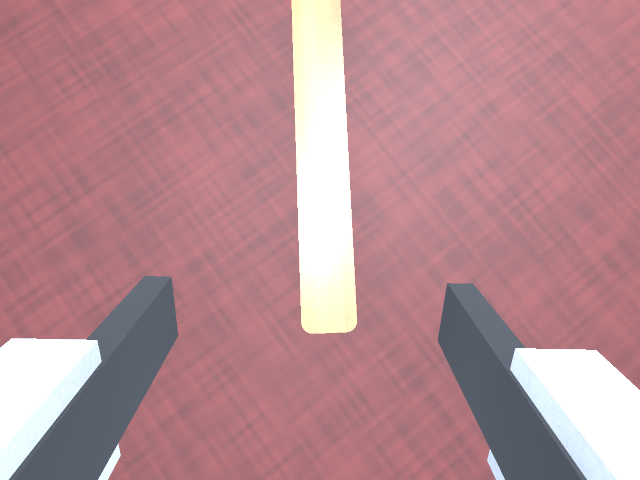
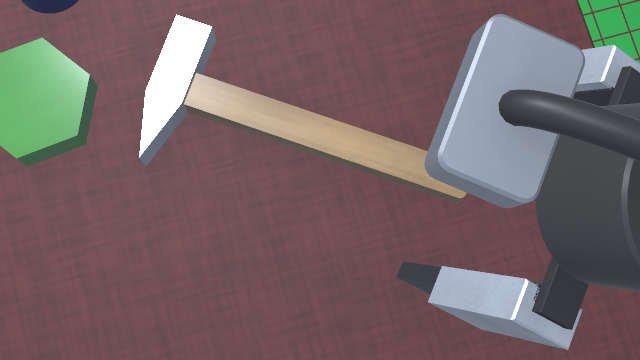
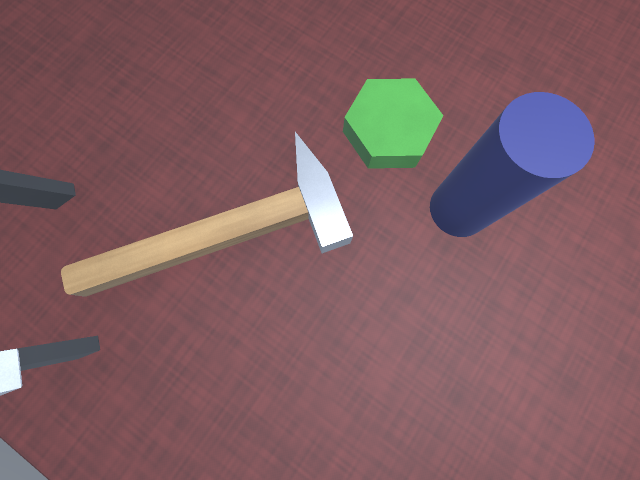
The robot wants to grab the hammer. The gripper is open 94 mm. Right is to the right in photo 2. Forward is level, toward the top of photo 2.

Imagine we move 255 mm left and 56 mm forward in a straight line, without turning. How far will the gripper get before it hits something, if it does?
About 149 mm
